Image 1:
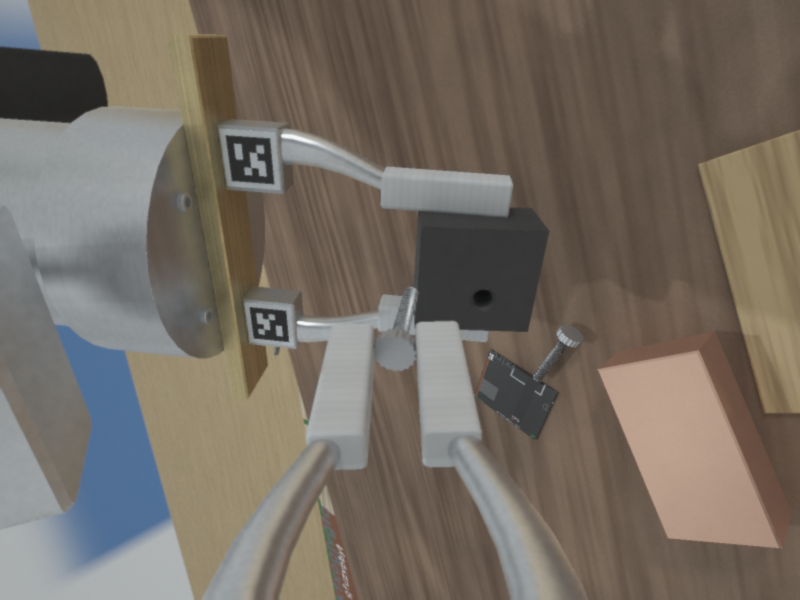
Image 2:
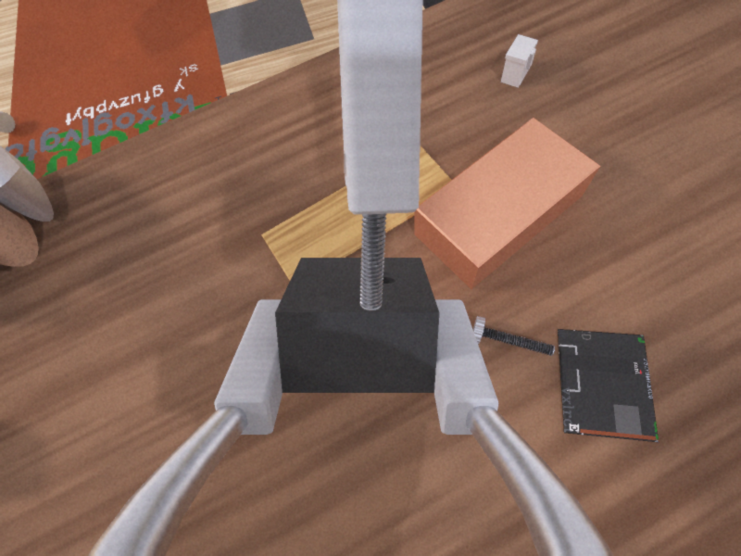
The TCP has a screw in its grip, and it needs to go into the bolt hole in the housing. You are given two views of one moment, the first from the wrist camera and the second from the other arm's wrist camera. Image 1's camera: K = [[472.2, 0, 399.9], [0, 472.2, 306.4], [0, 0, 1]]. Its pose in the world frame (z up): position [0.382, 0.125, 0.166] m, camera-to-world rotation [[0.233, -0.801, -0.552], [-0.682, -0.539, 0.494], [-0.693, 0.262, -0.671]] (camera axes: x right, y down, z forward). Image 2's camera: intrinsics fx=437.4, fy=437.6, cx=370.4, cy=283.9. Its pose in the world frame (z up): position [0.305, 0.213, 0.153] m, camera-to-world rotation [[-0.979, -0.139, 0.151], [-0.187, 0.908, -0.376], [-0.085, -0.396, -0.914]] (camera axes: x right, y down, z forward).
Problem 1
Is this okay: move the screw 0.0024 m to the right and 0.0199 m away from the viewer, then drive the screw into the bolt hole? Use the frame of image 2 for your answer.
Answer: No. Tilt the screw's back end 9° away from the viewer, pivoting on its leading end. Then make that move, and slide it straight in.
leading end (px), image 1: (411, 292)
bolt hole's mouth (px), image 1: (483, 300)
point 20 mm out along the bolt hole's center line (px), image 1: (496, 341)
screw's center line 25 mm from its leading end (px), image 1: (395, 349)
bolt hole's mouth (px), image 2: (383, 277)
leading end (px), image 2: (370, 304)
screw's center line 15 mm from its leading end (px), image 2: (373, 227)
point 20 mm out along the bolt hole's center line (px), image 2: (384, 187)
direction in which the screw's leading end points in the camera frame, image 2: [-0.03, 0.86, 0.52]
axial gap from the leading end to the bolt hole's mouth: 0.0023 m
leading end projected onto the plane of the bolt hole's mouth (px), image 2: (370, 316)
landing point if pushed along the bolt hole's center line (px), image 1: (410, 288)
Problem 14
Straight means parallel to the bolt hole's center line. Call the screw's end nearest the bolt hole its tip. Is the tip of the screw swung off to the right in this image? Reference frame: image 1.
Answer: Yes.
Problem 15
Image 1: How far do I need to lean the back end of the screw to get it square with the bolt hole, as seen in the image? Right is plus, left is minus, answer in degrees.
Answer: 9°
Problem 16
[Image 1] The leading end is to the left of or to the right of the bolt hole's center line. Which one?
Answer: left
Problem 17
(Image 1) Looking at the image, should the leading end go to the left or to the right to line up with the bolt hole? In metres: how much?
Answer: right, 0.0186 m
